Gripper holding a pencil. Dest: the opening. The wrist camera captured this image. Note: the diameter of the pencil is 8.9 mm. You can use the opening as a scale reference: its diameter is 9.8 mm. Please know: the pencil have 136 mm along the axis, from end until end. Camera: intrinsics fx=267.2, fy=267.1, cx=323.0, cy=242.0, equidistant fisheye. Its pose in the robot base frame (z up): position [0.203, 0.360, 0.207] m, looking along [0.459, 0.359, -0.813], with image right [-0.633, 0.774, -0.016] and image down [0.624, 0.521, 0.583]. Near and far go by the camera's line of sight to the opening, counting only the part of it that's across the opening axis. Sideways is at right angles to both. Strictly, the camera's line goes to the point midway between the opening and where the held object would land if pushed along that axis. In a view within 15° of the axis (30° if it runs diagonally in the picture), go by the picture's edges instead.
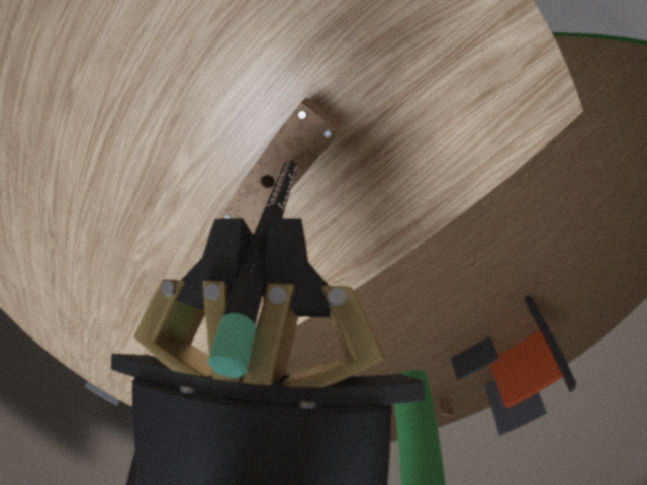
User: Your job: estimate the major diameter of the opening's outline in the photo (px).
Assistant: 14

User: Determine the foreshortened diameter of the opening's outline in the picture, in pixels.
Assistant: 13

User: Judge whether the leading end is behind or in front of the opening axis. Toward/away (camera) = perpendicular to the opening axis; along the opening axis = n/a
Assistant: in front

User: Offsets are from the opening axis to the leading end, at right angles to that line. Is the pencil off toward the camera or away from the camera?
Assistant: toward the camera

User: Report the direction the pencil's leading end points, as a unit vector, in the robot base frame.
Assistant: [0.00, 0.00, -1.00]

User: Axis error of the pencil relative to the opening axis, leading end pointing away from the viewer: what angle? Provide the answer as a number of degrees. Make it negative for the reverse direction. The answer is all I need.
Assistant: 0

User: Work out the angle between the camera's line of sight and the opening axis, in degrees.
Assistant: 26

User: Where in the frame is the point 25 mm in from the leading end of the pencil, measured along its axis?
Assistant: (288, 173)

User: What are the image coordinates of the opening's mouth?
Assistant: (267, 181)

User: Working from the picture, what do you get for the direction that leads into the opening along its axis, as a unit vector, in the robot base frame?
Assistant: [0.00, 0.00, -1.00]

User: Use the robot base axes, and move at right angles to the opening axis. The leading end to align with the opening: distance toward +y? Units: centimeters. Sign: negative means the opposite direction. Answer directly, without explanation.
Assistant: -0.44

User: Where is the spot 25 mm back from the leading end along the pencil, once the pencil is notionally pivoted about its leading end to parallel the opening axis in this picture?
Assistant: (288, 173)

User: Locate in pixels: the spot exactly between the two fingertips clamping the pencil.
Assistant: (263, 233)

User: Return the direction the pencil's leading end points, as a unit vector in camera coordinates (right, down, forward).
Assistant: [0.02, -0.58, 0.81]

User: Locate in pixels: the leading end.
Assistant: (293, 159)

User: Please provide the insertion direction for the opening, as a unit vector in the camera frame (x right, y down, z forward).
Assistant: [0.02, -0.58, 0.81]

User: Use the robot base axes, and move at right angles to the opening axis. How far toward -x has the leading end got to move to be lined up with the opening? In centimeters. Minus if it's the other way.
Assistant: -2.40
